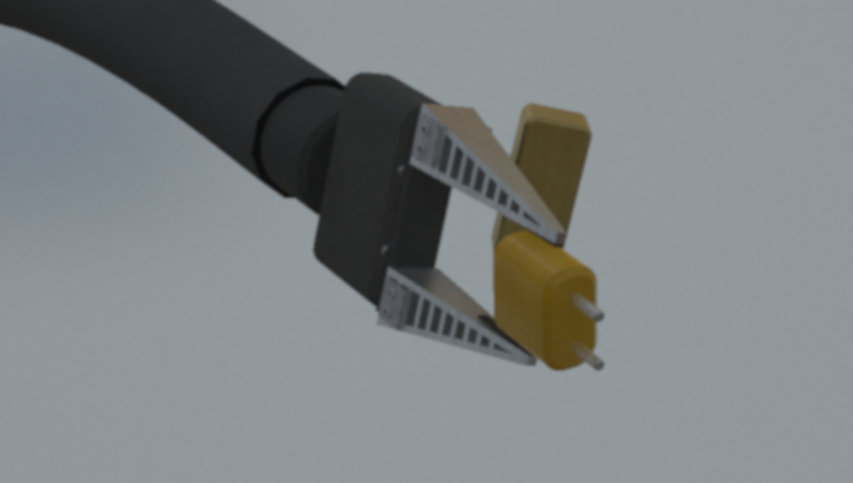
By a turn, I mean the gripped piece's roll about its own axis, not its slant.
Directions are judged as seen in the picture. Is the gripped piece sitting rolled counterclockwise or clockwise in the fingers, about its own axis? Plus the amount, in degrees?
16 degrees counterclockwise
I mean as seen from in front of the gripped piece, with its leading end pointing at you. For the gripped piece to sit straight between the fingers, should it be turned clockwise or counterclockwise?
clockwise
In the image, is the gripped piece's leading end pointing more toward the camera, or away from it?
toward
